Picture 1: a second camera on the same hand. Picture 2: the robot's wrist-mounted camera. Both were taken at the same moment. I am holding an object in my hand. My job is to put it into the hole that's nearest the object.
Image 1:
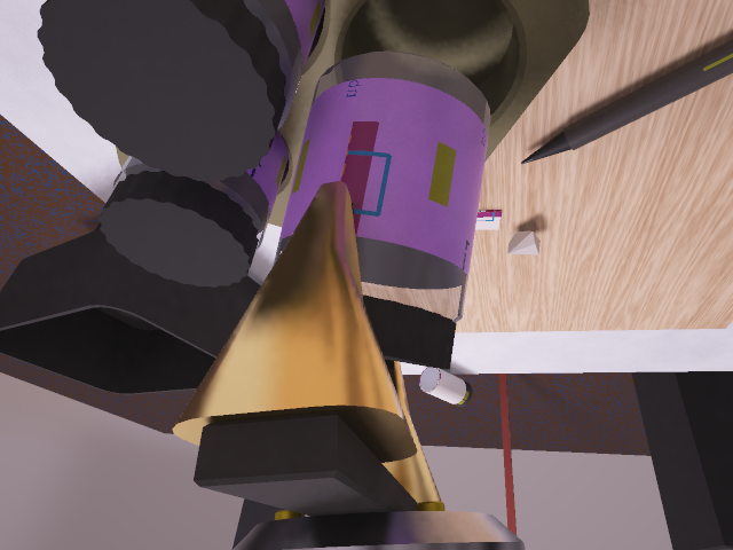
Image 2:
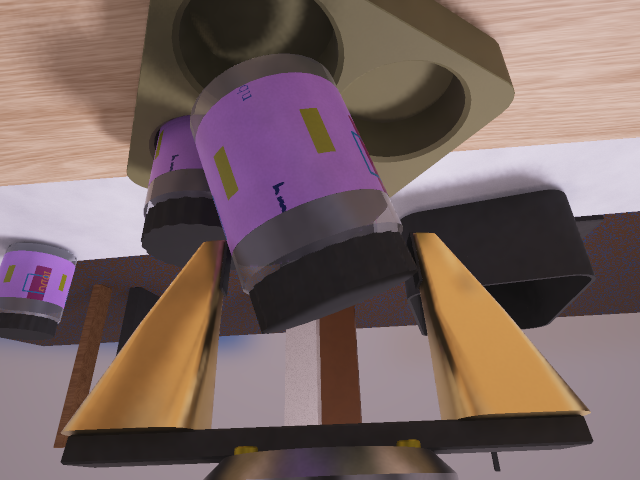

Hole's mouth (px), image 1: (427, 74)
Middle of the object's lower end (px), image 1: (401, 110)
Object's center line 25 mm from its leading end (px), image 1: (387, 185)
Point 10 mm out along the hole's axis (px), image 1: (426, 92)
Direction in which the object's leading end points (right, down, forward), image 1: [0.18, -0.96, 0.20]
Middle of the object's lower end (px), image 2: (264, 110)
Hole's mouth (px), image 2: (260, 61)
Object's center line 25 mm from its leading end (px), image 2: (287, 168)
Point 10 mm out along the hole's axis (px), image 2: (259, 80)
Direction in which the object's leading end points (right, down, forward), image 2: [-0.36, -0.89, 0.27]
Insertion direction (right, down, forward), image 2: [-0.02, -0.90, 0.43]
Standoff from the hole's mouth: 16.4 mm
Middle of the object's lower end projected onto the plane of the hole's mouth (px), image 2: (265, 77)
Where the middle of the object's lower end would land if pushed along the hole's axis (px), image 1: (405, 79)

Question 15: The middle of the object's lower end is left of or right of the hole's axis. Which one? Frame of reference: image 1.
Left

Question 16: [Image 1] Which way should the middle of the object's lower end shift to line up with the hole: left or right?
Right

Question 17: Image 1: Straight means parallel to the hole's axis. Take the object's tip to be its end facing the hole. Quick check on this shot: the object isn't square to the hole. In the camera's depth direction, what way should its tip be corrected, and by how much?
Away from the camera, 20.9°

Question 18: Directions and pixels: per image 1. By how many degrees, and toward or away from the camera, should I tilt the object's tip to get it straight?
20.9 degrees, away from the camera.

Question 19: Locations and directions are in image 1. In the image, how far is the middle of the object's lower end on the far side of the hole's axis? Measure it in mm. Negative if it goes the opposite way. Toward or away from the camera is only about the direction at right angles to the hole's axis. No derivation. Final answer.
2.1

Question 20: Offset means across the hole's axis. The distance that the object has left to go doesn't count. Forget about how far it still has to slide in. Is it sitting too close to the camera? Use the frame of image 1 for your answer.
No

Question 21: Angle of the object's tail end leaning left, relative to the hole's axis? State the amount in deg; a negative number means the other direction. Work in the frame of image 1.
4.9

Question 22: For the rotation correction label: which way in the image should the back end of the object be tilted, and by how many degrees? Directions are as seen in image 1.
Right, 4.9°
